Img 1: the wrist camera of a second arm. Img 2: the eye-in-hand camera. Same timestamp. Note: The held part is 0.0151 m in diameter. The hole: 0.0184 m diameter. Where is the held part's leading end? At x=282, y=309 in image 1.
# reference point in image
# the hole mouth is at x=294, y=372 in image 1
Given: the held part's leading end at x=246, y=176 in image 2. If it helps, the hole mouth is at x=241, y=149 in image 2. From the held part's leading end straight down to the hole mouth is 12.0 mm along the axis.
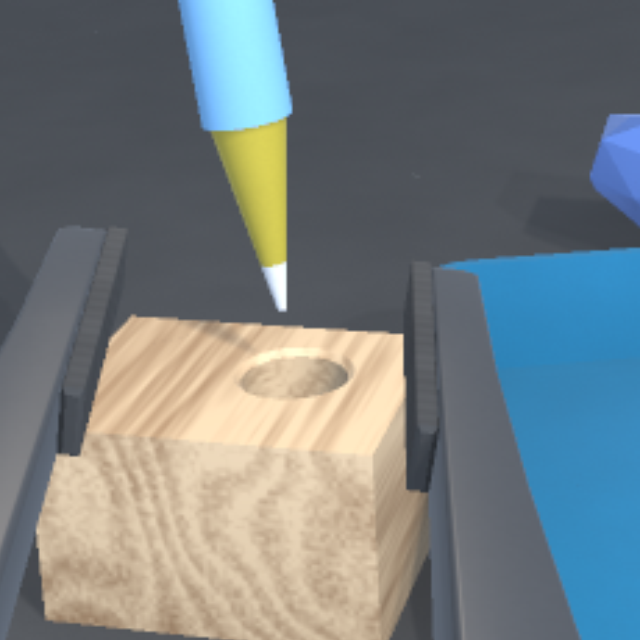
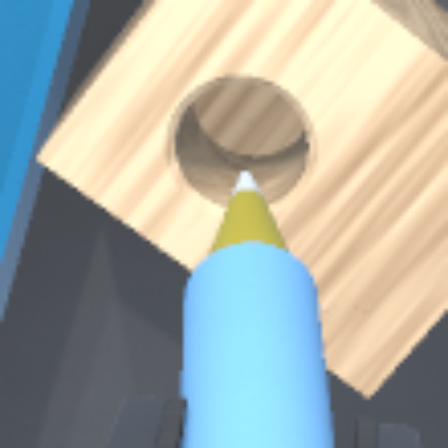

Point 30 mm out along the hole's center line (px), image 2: x=224, y=223
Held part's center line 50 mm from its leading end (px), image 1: x=229, y=20
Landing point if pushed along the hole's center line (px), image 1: x=286, y=374
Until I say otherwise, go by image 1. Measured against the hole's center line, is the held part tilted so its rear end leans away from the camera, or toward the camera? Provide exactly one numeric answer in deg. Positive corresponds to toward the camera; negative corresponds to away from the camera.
-5
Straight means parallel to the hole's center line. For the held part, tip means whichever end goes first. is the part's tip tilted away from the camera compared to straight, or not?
no
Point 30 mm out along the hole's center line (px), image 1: x=284, y=207
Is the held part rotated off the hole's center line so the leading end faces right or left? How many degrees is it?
Right, 7°
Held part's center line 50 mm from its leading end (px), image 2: x=254, y=379
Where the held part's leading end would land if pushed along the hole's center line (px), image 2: x=251, y=149
